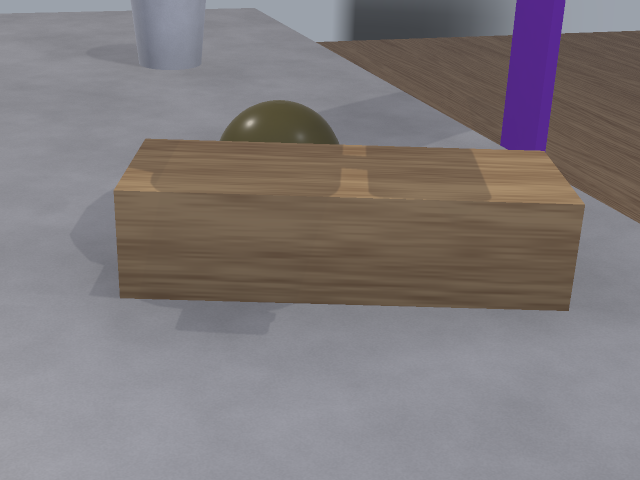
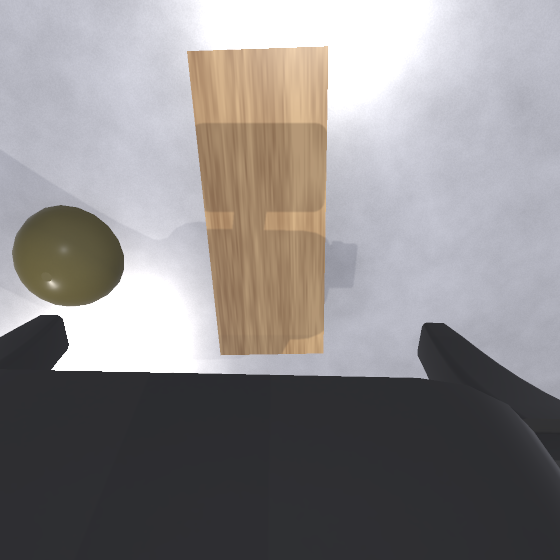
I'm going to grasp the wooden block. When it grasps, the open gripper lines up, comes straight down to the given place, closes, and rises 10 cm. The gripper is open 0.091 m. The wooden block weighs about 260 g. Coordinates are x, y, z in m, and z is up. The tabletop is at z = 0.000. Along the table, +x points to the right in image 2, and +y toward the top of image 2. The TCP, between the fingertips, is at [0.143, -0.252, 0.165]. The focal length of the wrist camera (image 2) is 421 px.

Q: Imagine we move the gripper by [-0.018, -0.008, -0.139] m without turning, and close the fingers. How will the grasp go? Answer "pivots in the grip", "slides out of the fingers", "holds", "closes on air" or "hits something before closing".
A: hits something before closing
